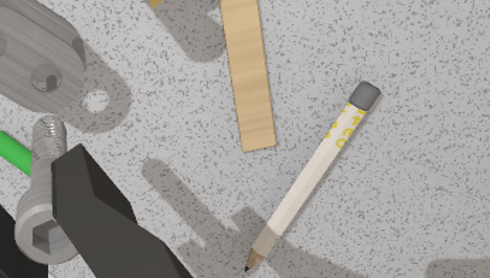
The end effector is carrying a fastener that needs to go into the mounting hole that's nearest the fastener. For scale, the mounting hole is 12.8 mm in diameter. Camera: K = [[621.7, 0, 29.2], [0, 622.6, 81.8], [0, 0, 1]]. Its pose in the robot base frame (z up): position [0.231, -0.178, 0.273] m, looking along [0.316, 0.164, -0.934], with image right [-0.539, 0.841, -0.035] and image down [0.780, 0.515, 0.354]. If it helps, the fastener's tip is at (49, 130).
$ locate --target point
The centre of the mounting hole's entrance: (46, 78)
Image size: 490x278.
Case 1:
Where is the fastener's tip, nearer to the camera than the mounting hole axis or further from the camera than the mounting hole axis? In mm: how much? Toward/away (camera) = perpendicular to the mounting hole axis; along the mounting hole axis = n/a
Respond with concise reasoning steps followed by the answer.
Tip at (49, 130), mounting hole at (46, 78)
Gap along the axis ≈ 39.2 mm
Pushed straight in, it lands at (49, 89)
Its miss has a component of 10.8 px further from the camera
Scale that way ≈ 2.31 px/mm
Offset = 10.8 / 2.31 = 4.7 mm
So: 4.7 mm further

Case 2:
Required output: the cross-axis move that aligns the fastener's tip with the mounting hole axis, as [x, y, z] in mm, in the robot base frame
[-3.2, -3.7, 0.0]

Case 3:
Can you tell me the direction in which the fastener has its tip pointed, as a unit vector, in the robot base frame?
[0.00, -0.02, -1.00]

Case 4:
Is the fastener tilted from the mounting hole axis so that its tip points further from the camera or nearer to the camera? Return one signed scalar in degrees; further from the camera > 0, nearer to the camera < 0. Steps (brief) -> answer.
Tip at (49, 130)
50 mm back along its center line: (50, 210)
If it were straight, that would be at (48, 208)
The difference has a component of 1.4 px further from the camera
At about 3.18 px/mm, that's 1.4 / 3.18 = 0.4 mm
Its tail end leans asin(0.4 / 50) = 0° that way
So: 0

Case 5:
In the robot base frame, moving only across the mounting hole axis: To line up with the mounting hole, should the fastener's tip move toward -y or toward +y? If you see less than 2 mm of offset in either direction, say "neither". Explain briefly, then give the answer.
Move to the right ≈ -1.4 mm, along [-0.53, 0.85, 0.00]
Move further from the camera ≈ -4.7 mm, along [0.85, 0.53, 0.00]
y: -1.4 × 0.85 + -4.7 × 0.53 = -3.7 mm
So: -y
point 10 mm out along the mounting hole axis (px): (46, 87)
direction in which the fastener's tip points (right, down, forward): [0.02, -0.36, 0.93]
